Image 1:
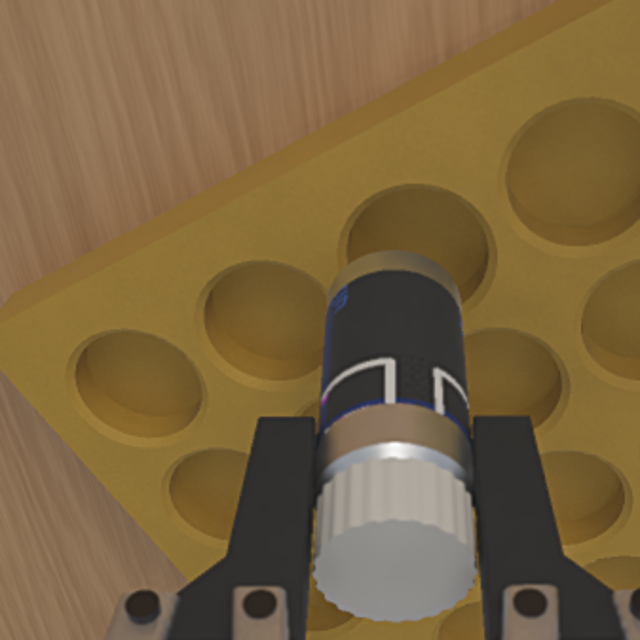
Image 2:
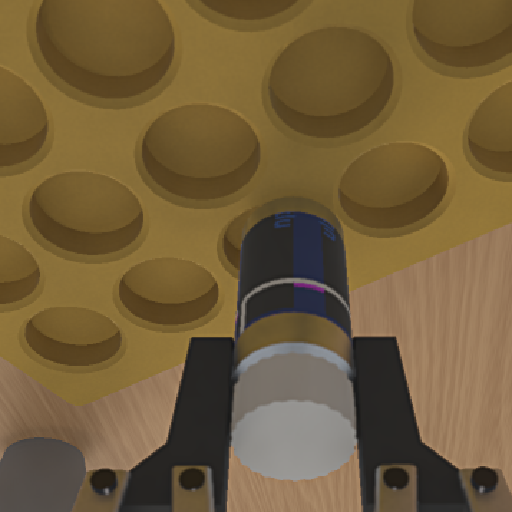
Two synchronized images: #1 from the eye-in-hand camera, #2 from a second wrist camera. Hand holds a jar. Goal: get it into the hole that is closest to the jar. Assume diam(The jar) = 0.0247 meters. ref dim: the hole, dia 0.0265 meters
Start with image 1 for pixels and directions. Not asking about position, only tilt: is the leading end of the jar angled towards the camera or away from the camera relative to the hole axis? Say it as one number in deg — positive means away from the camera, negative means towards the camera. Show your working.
If it were straight, the jar would be seen about 29° from end-on
It's seen about 37° from end-on
Its back end leans 37 - 29 = 8° away from the camera, so its leading end points towards the camera
Answer: -8
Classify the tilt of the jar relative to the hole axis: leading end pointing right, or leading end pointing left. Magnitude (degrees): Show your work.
Leading end at (393, 299)
50 mm back along its center line: (394, 496)
If it were straight, that would be at (369, 463)
The difference has a component of 29.6 px right
At about 6.64 px/mm, that's 29.6 / 6.64 = 4.5 mm
Its back end leans asin(4.5 / 50) = 5° that way, so its leading end points left
Answer: left, 5°
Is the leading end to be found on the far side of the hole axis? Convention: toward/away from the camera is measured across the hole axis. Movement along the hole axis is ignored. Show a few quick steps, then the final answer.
Image 1: leading end at (393, 299), hole at (416, 259)
Image 2: leading end at (292, 235), hole at (275, 247)
Let g be the gap along the axis, d the offset away from image 1's camera, and s the offset to the right in image 1
s ≈ -3.3 mm
In image 1 it looks 7.9 mm out along the axis: 0.46 g + 0.89 d + 0.02 s = 7.9
In image 2 it looks -2.5 mm out along the axis: 0.7 g - 0.7 d - 0.12 s = -2.5
Solving: g = 3.2 mm, d = 7.3 mm
Answer: yes
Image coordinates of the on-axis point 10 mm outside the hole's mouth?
(413, 285)
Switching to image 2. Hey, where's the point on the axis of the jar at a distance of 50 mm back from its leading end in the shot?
(293, 384)
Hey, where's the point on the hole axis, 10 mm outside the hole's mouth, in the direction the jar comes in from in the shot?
(278, 276)
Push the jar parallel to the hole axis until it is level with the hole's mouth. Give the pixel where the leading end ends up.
(291, 226)
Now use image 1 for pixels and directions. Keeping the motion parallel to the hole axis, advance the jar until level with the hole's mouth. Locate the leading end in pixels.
(394, 291)
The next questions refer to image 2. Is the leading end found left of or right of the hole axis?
right
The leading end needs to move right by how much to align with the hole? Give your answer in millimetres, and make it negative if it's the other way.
-4.5
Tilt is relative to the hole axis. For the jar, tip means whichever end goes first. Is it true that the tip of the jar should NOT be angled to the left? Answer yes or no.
no
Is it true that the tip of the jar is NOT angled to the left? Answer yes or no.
yes
